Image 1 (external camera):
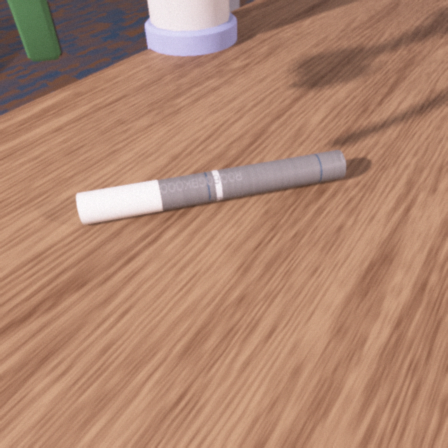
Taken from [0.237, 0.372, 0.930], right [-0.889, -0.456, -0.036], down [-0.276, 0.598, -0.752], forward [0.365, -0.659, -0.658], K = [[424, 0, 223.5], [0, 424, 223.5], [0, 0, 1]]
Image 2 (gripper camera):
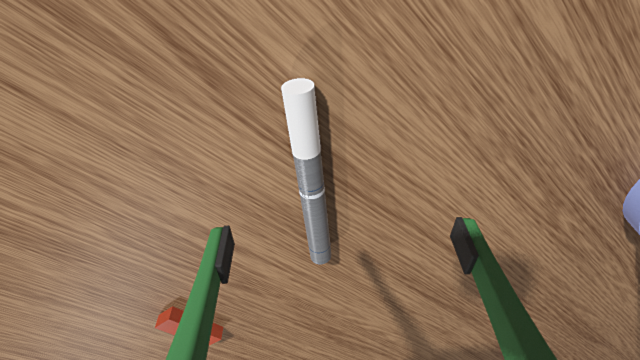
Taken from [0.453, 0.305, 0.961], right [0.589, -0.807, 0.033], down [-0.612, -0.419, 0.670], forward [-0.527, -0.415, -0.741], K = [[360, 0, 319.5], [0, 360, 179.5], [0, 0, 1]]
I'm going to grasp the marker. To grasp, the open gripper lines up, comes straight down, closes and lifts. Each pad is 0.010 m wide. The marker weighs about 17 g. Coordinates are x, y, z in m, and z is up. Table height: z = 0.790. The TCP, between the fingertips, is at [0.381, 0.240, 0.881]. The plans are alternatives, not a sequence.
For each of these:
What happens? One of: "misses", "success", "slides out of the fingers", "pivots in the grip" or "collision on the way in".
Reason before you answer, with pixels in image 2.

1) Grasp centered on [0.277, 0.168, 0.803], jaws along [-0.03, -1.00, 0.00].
Open fingertips: [280, 240] and [361, 275]
Their height above the table: 0.013 m
Way in: clear.
The fingers overlap it by 0.003 m from their tips.
They meet a corner or a slope.
That's too steep for friction to hold.
Answer: slides out of the fingers

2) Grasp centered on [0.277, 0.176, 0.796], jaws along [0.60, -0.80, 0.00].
Open fingertips: [262, 249] and [364, 246]
Their height above the table: 0.006 m
Way in: clear.
The fingers overlap it by 0.010 m from their tips.
Width at the pads: 0.015 m
Once gripped, the pads press on it head-on.
Weight: about 17 g
Center of mass: [311, 188], 0.064 m horizontally from the middle of where it's gripped
The pads can hold that.
Answer: success

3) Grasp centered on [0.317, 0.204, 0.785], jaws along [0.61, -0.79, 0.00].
Open fingertips: [257, 193] and [369, 189]
Their height above the table: -0.005 m
Way in: a finger hits the table at [373, 188].
Answer: collision on the way in

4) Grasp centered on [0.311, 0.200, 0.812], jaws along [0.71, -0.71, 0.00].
Open fingertips: [256, 235] and [374, 220]
Their height above the table: 0.022 m
Way in: clear.
Between the pads: nothing. They close 0.006 m short of it.
Answer: misses
